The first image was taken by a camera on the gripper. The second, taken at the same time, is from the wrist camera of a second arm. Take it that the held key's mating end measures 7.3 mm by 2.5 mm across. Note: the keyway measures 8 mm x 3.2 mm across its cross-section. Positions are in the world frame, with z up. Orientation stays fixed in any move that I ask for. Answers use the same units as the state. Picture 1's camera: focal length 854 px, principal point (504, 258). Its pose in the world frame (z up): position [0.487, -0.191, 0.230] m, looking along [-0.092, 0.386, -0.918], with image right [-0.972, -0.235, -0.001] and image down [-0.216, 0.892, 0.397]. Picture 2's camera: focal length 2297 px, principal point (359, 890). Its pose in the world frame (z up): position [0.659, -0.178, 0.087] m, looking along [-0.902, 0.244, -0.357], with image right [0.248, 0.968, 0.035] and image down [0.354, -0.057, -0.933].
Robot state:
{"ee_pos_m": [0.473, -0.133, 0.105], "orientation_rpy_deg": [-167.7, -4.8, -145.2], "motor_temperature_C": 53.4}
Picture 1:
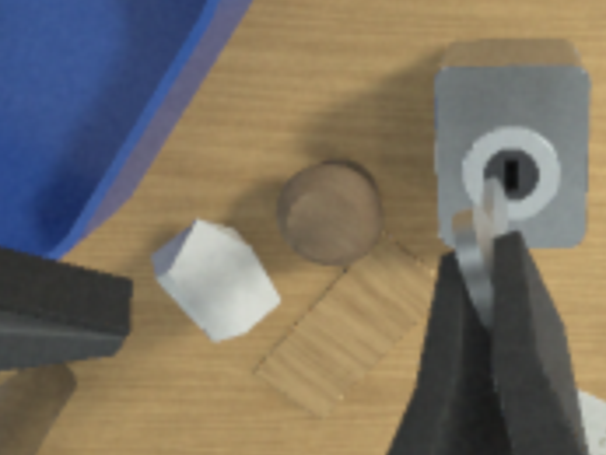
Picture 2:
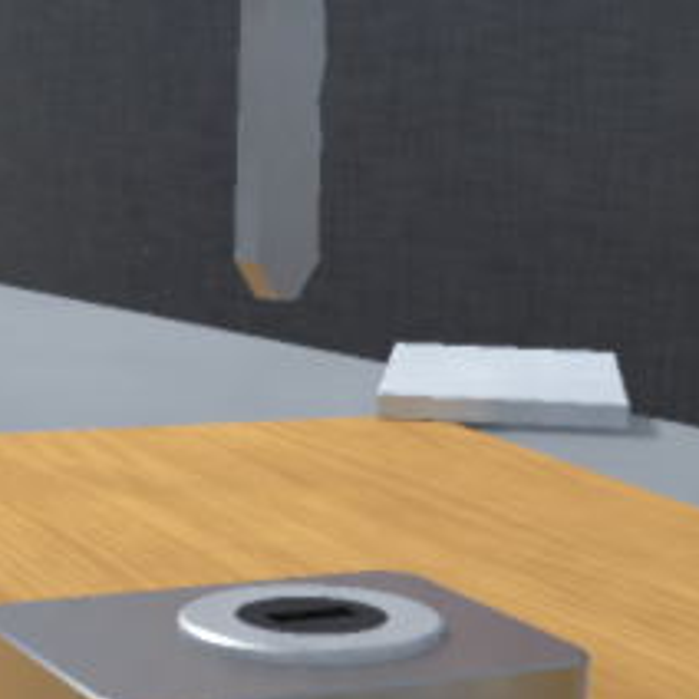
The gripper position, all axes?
[0.473, -0.133, 0.105]
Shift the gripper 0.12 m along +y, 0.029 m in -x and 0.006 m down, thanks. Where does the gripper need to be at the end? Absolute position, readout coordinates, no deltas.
[0.444, -0.013, 0.099]
